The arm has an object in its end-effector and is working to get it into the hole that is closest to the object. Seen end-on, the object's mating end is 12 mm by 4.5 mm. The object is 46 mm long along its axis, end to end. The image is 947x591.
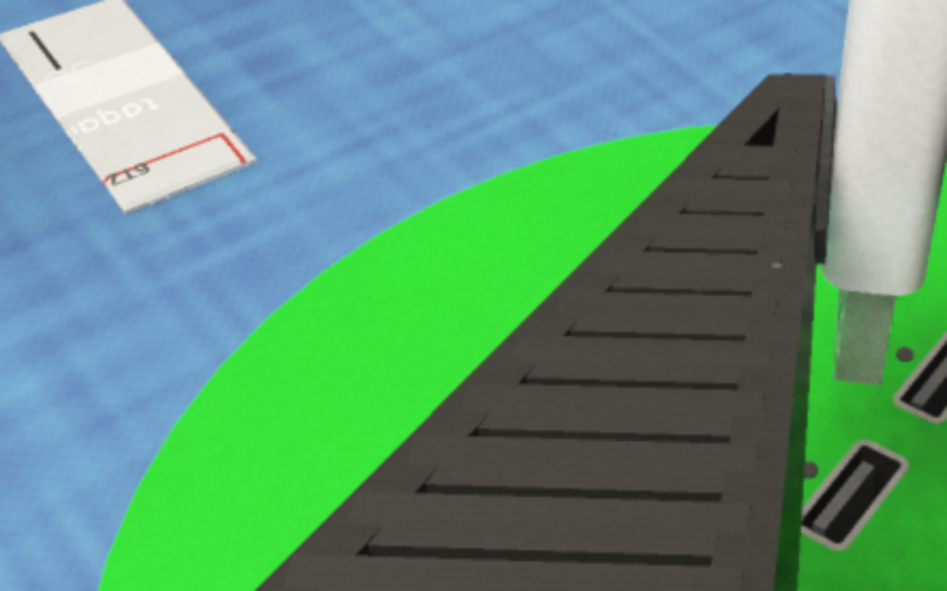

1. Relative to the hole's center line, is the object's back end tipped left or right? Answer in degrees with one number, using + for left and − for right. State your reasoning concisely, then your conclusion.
Tip at (859, 337)
30 mm back along its center line: (898, 75)
If it were straight, that would be at (868, 75)
The difference has a component of 30.2 px right
At about 12.25 px/mm, that's 30.2 / 12.25 = 2.5 mm
Its back end leans asin(2.5 / 30) = 5° that way, so its tip points left
Answer: -5
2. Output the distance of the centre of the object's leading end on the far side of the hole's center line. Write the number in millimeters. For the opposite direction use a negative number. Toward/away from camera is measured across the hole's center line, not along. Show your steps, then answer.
Tip at (859, 337), hole at (851, 493)
Gap along the axis ≈ 23.1 mm
Pushed straight in, it lands at (853, 498)
Its miss has a component of 5.2 px closer to the camera
Scale that way ≈ 7.77 px/mm
Offset = 5.2 / 7.77 = 0.7 mm
Answer: -0.7
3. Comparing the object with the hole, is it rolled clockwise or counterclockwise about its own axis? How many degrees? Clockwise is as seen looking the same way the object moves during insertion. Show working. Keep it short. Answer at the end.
Across its tip, its midline runs from (835, 335) to (883, 340)
Matched to the hole, that would run from (838, 327) to (879, 348)
So it's rolled about 30° counterclockwise
Answer: counterclockwise, 30°
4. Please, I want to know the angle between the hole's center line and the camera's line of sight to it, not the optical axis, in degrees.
39°
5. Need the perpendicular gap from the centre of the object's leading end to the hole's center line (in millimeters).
0.7 mm
